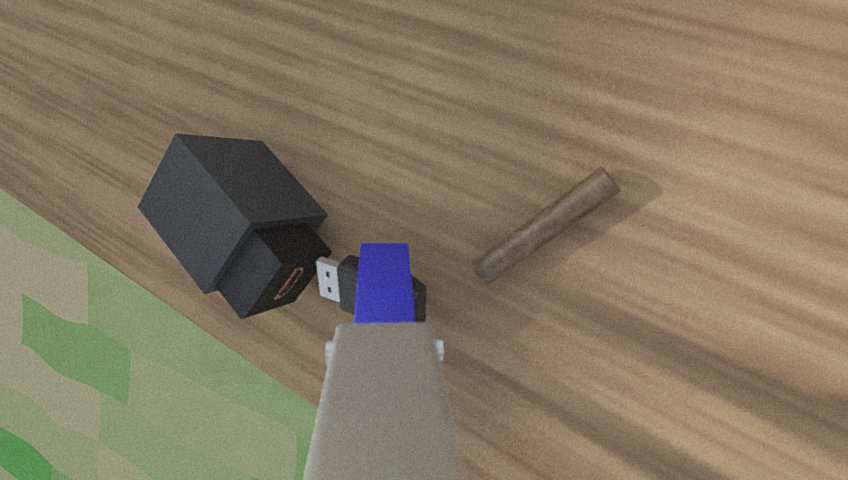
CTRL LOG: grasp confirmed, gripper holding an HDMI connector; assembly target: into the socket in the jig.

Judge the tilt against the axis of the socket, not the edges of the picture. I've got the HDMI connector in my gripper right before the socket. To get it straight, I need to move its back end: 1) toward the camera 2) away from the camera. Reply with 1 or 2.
2

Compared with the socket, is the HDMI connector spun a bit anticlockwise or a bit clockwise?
anticlockwise

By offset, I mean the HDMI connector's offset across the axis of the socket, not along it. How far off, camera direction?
3 mm too close to the camera.

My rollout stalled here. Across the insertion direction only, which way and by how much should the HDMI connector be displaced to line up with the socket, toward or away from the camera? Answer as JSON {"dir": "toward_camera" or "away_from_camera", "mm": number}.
{"dir": "away_from_camera", "mm": 3}

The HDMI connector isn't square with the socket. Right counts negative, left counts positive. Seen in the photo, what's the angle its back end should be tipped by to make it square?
25°

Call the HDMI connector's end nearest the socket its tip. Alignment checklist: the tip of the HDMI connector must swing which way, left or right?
right

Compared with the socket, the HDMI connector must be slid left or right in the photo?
Left

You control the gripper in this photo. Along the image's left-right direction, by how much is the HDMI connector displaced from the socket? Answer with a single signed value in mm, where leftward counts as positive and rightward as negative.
-10 mm
